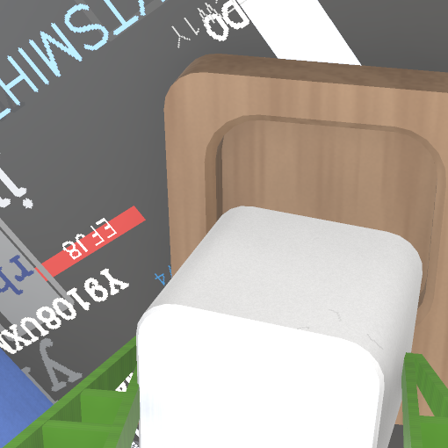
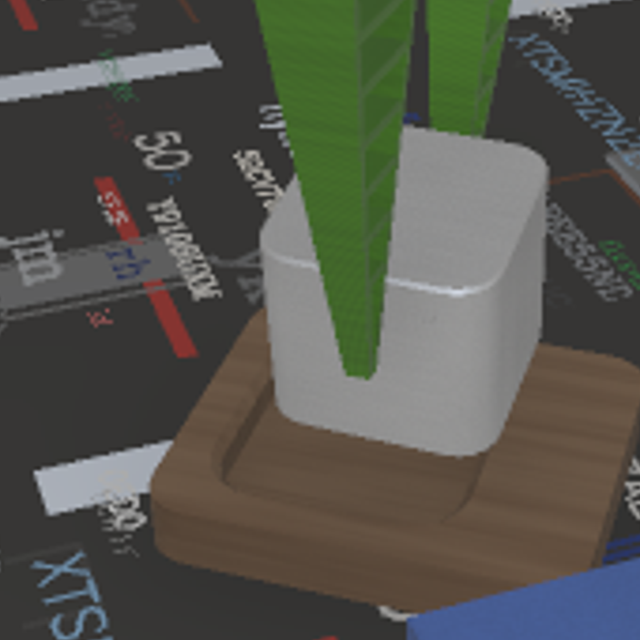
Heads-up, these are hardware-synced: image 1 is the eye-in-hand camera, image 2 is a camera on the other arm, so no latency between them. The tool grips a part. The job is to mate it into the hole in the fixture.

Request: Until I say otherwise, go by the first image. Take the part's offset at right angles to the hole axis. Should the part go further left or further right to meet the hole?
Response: left
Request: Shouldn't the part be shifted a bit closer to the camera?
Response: Yes
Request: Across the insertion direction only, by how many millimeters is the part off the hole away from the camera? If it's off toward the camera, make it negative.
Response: +9.3 mm
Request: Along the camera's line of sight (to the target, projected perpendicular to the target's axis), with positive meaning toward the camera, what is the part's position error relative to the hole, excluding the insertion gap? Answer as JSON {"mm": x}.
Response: {"mm": -9.3}
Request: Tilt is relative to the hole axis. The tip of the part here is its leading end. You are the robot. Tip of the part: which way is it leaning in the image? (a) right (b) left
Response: a
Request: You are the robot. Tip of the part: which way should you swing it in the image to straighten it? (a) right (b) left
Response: b
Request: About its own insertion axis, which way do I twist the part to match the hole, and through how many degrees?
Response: Counterclockwise, through 2 degrees.
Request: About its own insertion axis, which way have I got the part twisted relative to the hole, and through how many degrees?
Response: Clockwise, through 2 degrees.
